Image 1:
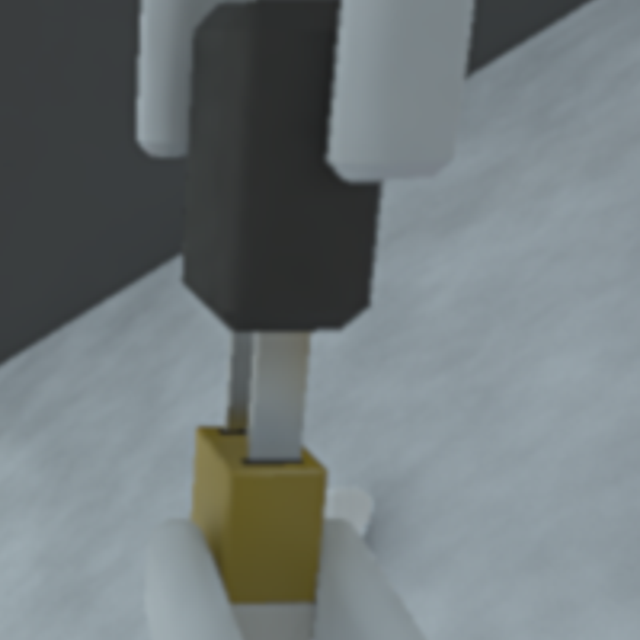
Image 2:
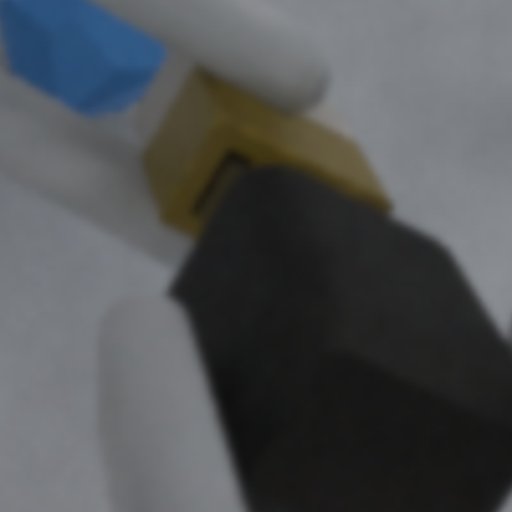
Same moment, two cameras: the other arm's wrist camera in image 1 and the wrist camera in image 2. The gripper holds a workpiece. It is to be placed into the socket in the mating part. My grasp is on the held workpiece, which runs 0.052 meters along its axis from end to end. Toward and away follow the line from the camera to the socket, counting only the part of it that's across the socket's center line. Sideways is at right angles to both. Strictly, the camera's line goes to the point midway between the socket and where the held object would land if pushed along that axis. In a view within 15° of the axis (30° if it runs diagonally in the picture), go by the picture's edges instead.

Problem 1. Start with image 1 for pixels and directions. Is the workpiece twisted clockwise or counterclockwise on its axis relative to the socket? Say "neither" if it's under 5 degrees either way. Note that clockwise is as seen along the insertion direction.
neither
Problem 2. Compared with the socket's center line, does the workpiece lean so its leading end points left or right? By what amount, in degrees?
0 degrees
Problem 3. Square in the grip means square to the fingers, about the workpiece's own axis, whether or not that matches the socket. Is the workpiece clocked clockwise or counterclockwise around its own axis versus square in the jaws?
clockwise
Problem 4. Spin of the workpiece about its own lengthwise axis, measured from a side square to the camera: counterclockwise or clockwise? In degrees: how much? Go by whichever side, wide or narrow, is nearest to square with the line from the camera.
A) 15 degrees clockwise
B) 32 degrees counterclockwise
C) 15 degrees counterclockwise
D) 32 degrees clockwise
C
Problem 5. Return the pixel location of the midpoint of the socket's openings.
[259, 446]
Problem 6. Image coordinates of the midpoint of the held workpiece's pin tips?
[260, 444]
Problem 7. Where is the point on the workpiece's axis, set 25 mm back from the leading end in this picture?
[275, 244]
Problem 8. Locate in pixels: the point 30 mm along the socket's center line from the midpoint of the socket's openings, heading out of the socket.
[277, 202]
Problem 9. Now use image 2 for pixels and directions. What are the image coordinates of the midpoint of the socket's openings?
[277, 213]
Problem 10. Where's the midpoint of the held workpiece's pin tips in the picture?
[275, 215]
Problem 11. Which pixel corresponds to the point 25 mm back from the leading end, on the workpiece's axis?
[321, 319]
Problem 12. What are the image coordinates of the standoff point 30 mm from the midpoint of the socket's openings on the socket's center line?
[334, 344]
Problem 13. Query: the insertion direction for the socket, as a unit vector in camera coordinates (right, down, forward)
[-0.05, -0.41, 0.91]
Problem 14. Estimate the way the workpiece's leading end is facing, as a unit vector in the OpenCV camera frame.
[-0.05, -0.40, 0.91]
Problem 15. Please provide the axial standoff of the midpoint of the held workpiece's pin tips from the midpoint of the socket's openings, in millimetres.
0.2
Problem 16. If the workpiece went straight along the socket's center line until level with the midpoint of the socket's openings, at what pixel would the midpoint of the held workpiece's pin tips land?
[275, 214]
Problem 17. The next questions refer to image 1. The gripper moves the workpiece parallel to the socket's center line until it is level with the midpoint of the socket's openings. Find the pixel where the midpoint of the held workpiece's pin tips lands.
[260, 446]
